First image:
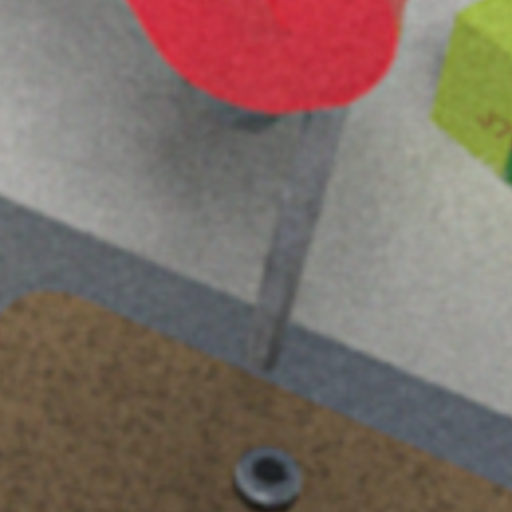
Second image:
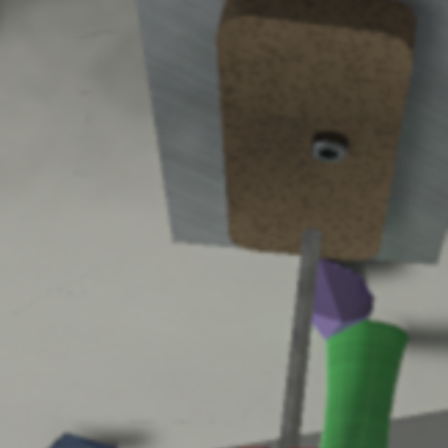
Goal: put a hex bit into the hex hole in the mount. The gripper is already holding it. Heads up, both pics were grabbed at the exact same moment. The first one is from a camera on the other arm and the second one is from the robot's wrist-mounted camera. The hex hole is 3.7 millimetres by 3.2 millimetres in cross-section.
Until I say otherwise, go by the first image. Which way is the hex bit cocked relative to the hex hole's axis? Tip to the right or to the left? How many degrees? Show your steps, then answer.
Tip at (258, 360)
30 mm back along its center line: (320, 134)
If it were straight, that would be at (301, 138)
The difference has a component of 17.5 px to the right
At about 12.68 px/mm, that's 17.5 / 12.68 = 1.4 mm
Its rear end leans asin(1.4 / 30) = 3° that way, so its tip points to the left
Answer: 3° left
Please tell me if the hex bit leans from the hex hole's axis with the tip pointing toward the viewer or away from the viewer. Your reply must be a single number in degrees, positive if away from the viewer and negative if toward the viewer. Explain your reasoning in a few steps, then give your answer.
Tip at (258, 360)
30 mm back along its center line: (320, 134)
If it were straight, that would be at (301, 138)
The difference has a component of 8.1 px away from the viewer
At about 8.97 px/mm, that's 8.1 / 8.97 = 0.9 mm
Its rear end leans asin(0.9 / 30) = 2° that way, so its tip points toward the viewer
Answer: -2
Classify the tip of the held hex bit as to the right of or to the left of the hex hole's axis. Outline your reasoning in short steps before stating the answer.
Tip at (258, 360), hex hole at (269, 471)
Gap along the axis ≈ 16.6 mm
Pushed straight in, it lands at (239, 462)
Its miss has a component of 31.1 px to the left
Scale that way ≈ 10.64 px/mm
Offset = 31.1 / 10.64 = 2.9 mm
Answer: left
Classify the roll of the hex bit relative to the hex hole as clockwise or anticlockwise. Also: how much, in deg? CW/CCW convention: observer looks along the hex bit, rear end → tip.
Hard to tell from this view: probably between 7° clockwise and 26° anticlockwise. I'd look again from closer, or from another side.
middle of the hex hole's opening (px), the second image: (328, 153)
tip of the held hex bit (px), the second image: (312, 231)
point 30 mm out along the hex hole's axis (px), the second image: (303, 318)
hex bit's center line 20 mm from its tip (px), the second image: (299, 354)
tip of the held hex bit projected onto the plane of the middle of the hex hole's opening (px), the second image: (325, 144)
